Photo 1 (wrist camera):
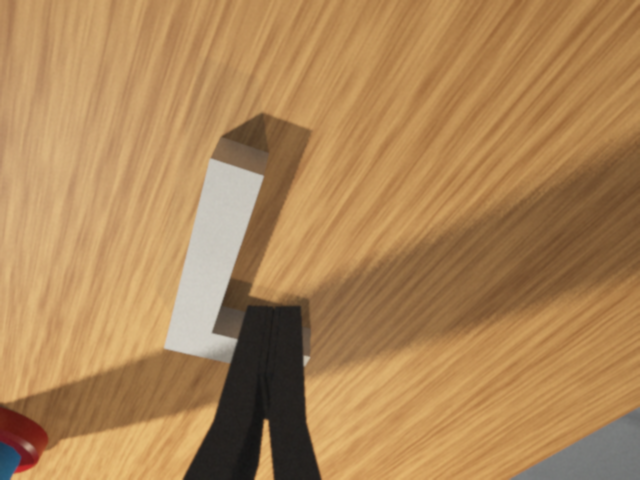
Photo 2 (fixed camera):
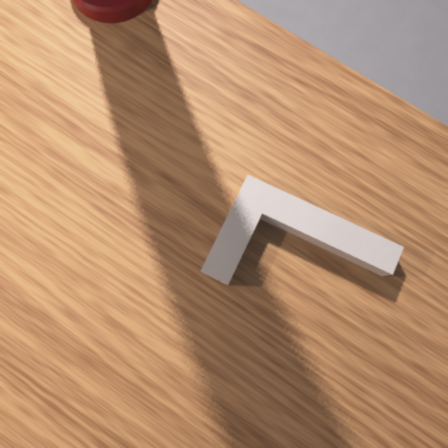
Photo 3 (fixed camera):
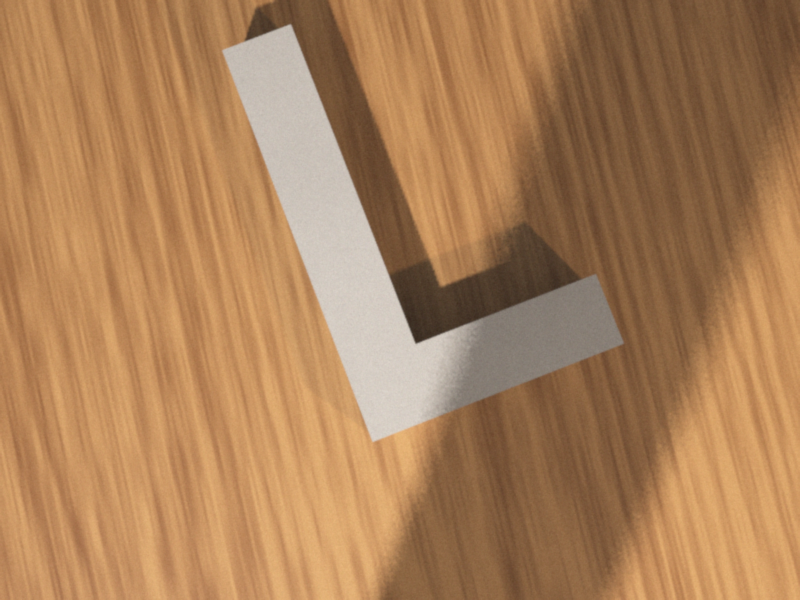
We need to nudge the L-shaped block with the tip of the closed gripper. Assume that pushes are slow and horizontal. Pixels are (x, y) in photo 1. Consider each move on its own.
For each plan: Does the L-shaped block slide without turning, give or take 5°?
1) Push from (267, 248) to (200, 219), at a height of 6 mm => No.
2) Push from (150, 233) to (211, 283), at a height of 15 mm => Yes.
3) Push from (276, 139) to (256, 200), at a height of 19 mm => Yes.
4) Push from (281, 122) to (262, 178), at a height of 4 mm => Yes.
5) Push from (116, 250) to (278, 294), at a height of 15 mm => No.
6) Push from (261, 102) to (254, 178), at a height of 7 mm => Yes.
